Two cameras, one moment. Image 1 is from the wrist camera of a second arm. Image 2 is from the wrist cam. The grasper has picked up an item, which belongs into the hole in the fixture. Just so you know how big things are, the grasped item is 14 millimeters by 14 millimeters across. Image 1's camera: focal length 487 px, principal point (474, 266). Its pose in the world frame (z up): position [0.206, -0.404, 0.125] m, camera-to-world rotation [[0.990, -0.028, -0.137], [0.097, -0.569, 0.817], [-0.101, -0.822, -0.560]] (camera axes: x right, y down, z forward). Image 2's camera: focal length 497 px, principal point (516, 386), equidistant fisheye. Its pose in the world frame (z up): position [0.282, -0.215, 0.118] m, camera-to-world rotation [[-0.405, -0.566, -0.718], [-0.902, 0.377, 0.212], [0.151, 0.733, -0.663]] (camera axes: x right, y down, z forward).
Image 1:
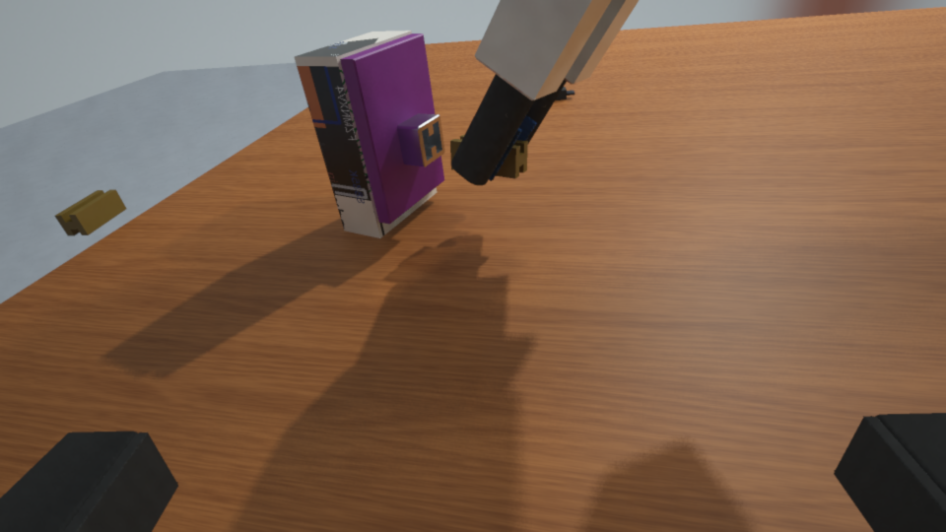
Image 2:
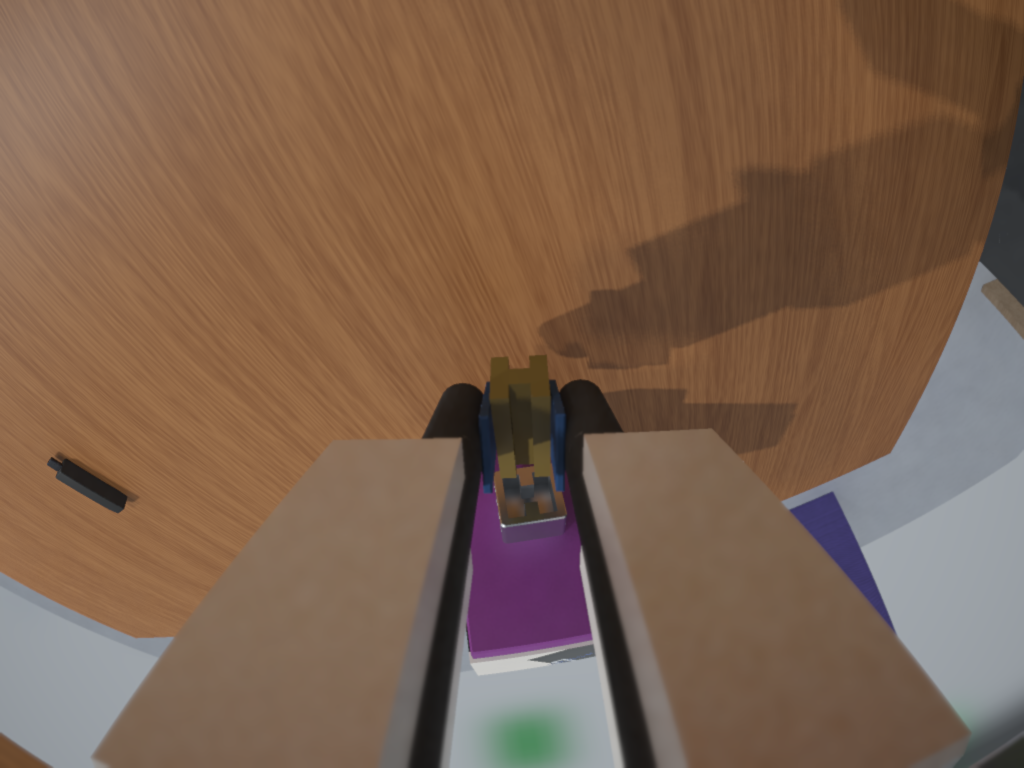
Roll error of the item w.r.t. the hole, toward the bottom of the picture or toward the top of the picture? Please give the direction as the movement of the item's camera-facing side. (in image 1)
Up

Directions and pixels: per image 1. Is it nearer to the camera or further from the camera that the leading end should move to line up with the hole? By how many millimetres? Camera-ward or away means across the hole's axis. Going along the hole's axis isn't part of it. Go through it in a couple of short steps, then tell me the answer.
Image 1: leading end at (457, 151), hole at (432, 140)
Image 2: leading end at (524, 457), hole at (529, 493)
Let g be the gap along the axis, d the offset away from image 1's camera, and s the offset downward in image 1
s ≈ 4.0 mm
In image 1 it looks 12.6 mm out along the axis: 0.84 g + 0.55 d - 0.01 s = 12.6
In image 2 it looks -1.1 mm across the axis (right is positive): -0.97 d + 0.25 s = -1.1
Solving: g = 13.6 mm, d = 2.2 mm
Answer: 2.2 mm nearer

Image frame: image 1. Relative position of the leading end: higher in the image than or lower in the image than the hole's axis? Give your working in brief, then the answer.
Leading end at (457, 151), hole at (432, 140)
Gap along the axis ≈ 13.6 mm
Pushed straight in, it lands at (434, 149)
Its miss has a component of 8.4 px toward the bottom of the picture
Scale that way ≈ 2.07 px/mm
Offset = 8.4 / 2.07 = 4.1 mm
Answer: Lower

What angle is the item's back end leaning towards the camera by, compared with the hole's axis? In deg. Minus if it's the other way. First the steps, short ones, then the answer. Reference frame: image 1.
Leading end at (457, 151)
30 mm back along its center line: (514, 158)
If it were straight, that would be at (513, 157)
The difference has a component of 0.8 px further from the camera
At about 0.87 px/mm, that's 0.8 / 0.87 = 0.9 mm
Its back end leans asin(0.9 / 30) = 2° that way, so its leading end points nearer to the camera
Answer: -2

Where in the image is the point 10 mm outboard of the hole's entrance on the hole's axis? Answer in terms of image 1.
(449, 142)

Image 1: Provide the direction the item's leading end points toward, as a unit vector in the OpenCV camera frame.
[-0.89, -0.21, 0.41]

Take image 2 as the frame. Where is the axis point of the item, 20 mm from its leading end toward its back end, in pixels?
(521, 412)

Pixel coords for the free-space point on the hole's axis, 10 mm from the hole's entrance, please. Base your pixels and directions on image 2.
(528, 476)

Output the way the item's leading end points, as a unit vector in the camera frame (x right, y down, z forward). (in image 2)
[0.05, 0.69, 0.73]

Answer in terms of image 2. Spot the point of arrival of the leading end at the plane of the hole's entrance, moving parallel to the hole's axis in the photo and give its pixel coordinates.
(525, 481)
